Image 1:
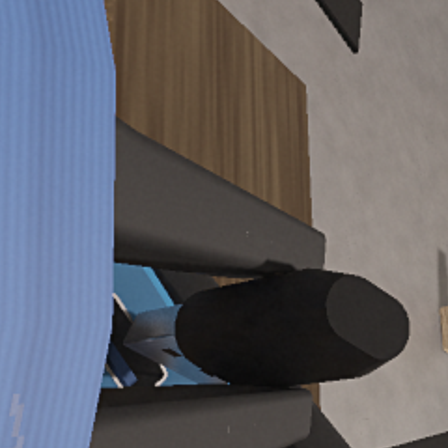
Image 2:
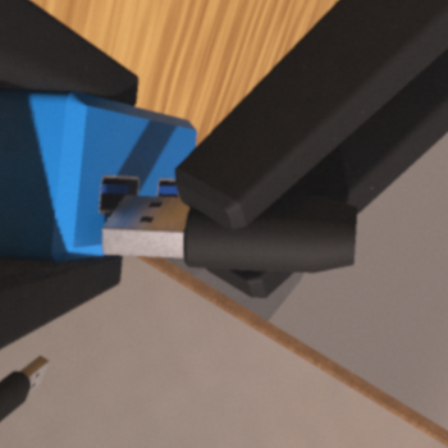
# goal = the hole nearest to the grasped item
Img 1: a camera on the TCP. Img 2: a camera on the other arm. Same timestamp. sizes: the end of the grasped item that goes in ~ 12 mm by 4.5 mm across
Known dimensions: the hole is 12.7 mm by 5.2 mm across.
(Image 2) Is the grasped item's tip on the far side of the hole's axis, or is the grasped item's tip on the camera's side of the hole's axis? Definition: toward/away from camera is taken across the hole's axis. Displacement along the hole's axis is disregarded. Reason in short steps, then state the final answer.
Image 2: tip at (113, 223), hole at (119, 194)
Image 1: tip at (172, 350), hole at (122, 348)
Let g be the gap along the axis, d the offset away from image 2's camera, and s the offset downward in image 2
s ≈ 4.5 mm
In image 2 it looks -0.5 mm out along the axis: 0.91 g + 0.42 d - 0.01 s = -0.5
In image 1 it looks 5.4 mm out along the axis: 0.57 g - 0.53 d + 0.63 s = 5.4
Solving: g = 1.2 mm, d = -3.6 mm
=> Camera's side
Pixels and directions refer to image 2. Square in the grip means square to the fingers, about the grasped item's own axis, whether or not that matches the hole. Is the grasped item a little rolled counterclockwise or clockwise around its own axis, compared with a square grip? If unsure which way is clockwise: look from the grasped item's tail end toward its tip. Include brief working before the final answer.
Across its tip, its midline runs from (113, 210) to (113, 236)
Square in the fingers, that would run from (111, 214) to (115, 232)
So it's rolled about 26° clockwise
=> Clockwise
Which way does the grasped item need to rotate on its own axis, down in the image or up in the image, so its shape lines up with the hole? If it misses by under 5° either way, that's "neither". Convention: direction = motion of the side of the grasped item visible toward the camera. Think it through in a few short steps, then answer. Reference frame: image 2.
Across its tip, its midline runs from (113, 210) to (113, 236)
Matched to the hole, that would run from (115, 208) to (112, 238)
So it's rolled about 24° down in the image
=> Up
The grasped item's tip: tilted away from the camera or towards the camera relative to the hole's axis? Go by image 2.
Towards
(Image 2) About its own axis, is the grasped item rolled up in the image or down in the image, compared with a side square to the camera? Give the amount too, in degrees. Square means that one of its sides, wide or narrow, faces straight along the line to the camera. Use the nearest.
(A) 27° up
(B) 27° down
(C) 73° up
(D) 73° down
B
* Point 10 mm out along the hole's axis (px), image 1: (178, 351)
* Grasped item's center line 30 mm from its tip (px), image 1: (326, 324)
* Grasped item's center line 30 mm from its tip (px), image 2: (309, 233)
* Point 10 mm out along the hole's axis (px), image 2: (180, 197)
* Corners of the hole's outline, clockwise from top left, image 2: (102, 177), (138, 179), (135, 210), (99, 211)
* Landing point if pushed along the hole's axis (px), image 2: (106, 222)
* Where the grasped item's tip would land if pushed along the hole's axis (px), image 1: (165, 350)
